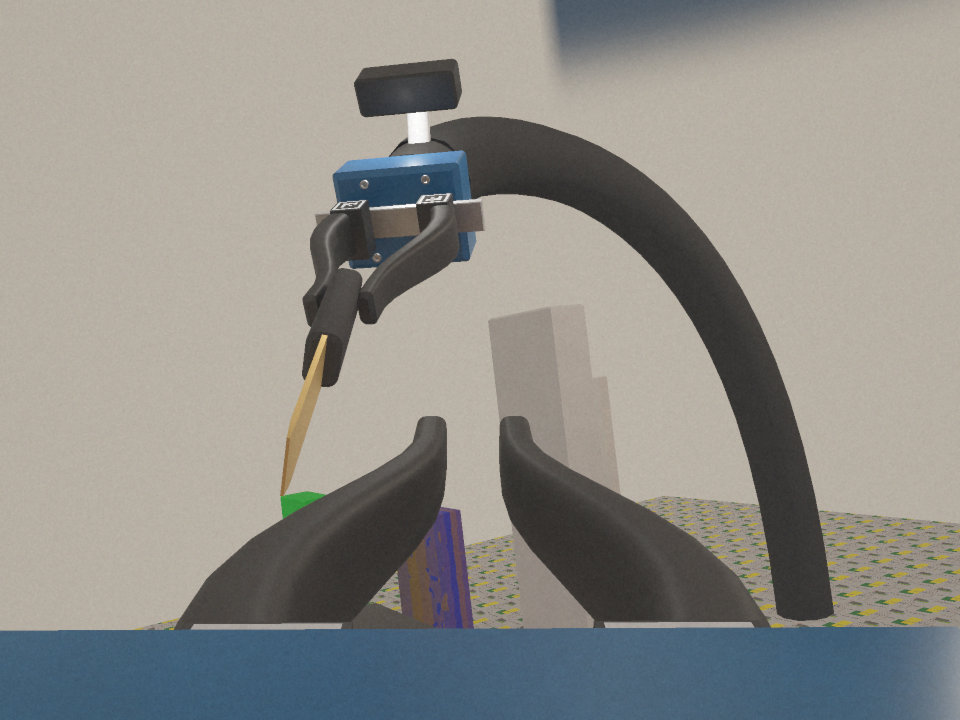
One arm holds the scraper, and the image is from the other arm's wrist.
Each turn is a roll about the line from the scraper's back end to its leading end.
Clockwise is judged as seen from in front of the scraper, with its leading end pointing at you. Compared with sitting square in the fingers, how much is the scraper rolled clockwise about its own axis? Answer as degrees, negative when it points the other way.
17

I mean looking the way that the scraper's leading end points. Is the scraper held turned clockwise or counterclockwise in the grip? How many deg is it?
counterclockwise, 17 deg

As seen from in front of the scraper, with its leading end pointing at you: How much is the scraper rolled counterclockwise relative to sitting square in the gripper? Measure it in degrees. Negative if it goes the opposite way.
-17

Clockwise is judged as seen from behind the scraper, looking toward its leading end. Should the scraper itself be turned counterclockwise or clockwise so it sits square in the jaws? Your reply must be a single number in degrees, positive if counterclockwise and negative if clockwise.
-17
